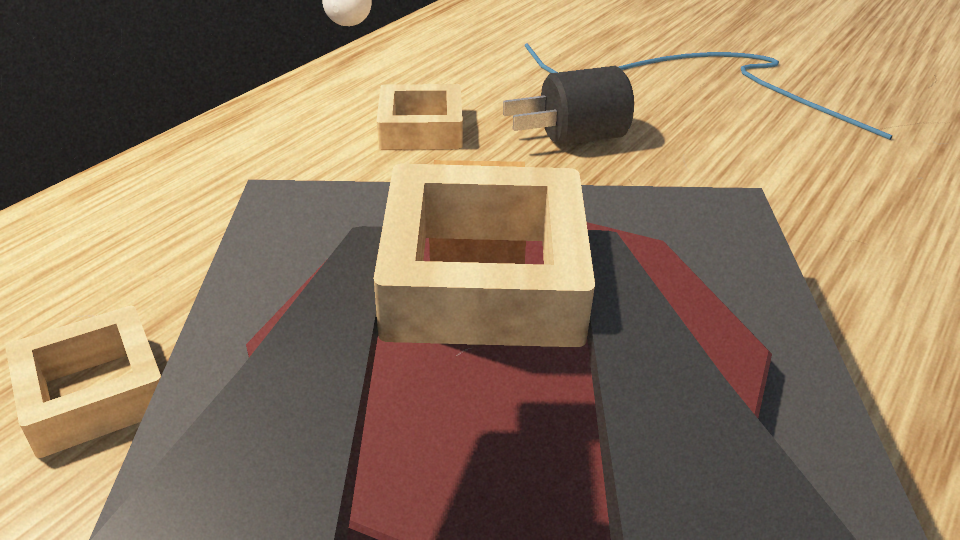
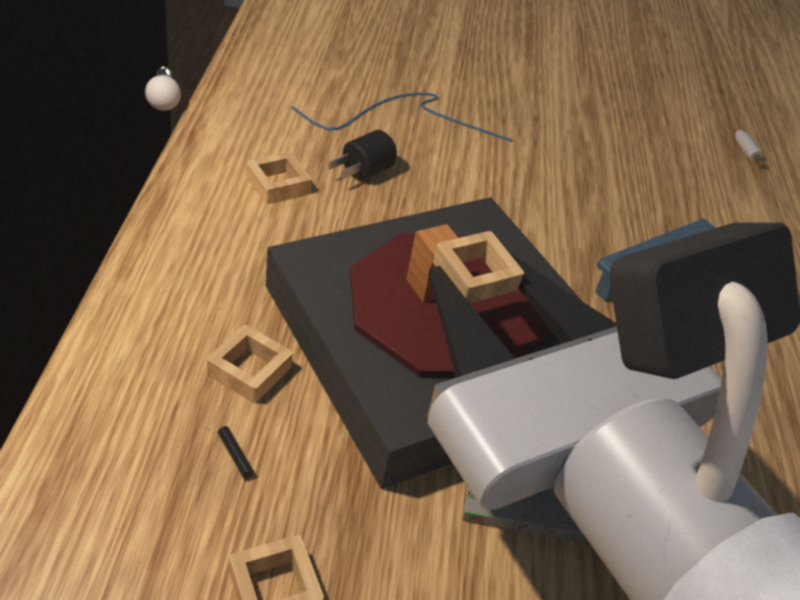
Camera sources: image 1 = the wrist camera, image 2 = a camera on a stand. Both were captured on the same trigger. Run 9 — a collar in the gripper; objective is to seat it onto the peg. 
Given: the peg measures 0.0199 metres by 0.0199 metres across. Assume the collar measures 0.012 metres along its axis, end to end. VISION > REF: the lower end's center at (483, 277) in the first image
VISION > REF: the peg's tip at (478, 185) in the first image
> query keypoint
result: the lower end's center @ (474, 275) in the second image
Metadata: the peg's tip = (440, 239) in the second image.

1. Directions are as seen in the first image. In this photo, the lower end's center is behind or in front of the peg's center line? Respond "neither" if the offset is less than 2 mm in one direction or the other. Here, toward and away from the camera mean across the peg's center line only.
In front

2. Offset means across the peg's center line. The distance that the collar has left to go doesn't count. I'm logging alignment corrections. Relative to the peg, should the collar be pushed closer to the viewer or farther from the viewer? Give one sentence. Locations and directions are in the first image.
It should be pushed farther from the viewer.

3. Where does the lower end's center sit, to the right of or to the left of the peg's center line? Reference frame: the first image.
Right
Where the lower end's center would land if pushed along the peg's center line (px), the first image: (483, 286)
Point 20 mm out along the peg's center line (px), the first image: (479, 98)
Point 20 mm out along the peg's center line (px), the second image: (447, 210)
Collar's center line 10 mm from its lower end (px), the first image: (484, 232)

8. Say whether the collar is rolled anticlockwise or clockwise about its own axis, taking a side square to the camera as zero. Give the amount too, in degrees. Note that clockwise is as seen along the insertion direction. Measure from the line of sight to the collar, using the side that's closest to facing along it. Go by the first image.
1° anticlockwise
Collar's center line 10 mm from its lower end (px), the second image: (479, 261)
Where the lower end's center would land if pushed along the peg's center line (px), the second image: (474, 278)

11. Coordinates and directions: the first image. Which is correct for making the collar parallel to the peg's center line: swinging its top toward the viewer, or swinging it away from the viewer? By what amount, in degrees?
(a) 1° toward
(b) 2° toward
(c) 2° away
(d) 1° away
c

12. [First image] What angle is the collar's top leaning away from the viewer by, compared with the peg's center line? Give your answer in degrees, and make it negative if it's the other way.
-2
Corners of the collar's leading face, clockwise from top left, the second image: (431, 260), (485, 247), (518, 290), (463, 305)
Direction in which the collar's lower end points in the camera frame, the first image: [-0.02, 0.76, 0.64]
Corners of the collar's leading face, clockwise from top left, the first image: (396, 217), (572, 222), (587, 348), (377, 343)

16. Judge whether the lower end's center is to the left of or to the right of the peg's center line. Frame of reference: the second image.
Right

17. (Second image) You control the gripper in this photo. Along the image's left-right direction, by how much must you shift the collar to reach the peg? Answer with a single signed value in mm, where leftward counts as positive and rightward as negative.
+22 mm
